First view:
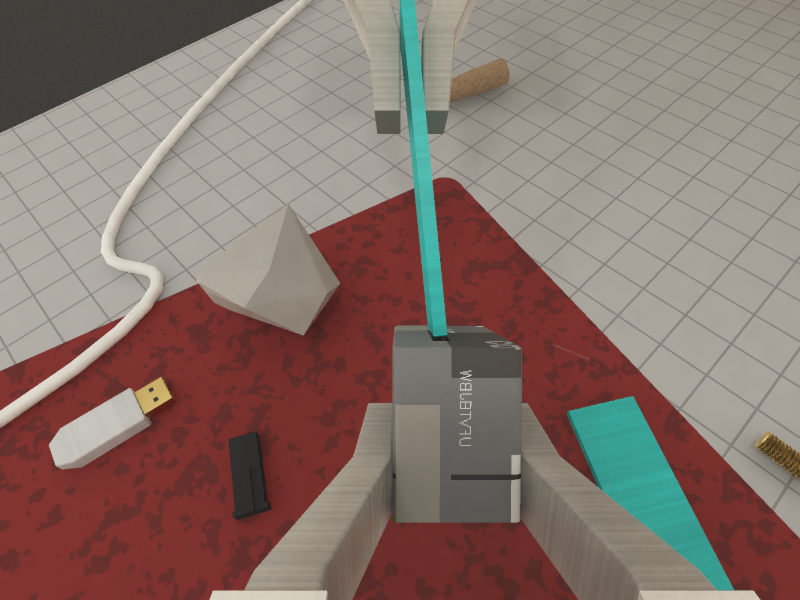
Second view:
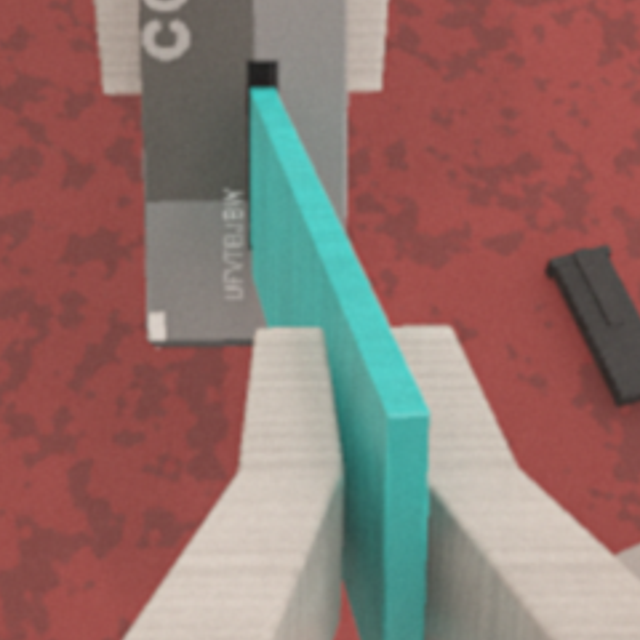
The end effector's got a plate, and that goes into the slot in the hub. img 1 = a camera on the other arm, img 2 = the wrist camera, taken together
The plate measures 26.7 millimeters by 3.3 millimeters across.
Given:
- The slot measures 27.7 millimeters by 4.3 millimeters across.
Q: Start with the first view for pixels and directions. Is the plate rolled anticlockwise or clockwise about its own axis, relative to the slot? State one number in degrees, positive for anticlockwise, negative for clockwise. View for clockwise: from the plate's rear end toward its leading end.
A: 0
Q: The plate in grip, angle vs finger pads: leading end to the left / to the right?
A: right
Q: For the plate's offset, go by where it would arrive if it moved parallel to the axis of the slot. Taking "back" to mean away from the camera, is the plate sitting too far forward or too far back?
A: too far back
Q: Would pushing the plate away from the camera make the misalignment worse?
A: Yes
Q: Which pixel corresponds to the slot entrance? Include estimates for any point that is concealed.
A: (437, 334)
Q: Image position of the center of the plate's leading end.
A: (436, 331)
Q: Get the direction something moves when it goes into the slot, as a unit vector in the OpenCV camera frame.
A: [0.00, 1.00, 0.04]
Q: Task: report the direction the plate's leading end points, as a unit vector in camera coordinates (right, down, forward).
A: [0.10, 0.99, 0.03]
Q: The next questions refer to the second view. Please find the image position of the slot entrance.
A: (263, 156)
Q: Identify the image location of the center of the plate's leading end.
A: (262, 181)
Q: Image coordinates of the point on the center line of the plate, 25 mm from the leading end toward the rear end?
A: (290, 255)
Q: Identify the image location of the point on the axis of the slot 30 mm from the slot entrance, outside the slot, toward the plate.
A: (271, 244)
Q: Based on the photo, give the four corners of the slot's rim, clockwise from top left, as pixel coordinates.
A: (246, 59), (278, 59), (278, 249), (248, 250)
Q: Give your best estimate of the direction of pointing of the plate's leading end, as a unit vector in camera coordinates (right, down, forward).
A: [-0.10, -0.25, 0.96]
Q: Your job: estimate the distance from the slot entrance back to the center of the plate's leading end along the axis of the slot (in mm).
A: 1 mm
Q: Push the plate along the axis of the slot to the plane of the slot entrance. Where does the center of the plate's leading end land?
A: (262, 179)
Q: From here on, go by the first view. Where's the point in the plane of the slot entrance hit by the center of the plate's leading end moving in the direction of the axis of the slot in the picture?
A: (436, 333)
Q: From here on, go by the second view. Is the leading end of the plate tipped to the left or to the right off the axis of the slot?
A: left
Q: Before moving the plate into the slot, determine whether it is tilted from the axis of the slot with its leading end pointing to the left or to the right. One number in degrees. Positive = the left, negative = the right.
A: 6
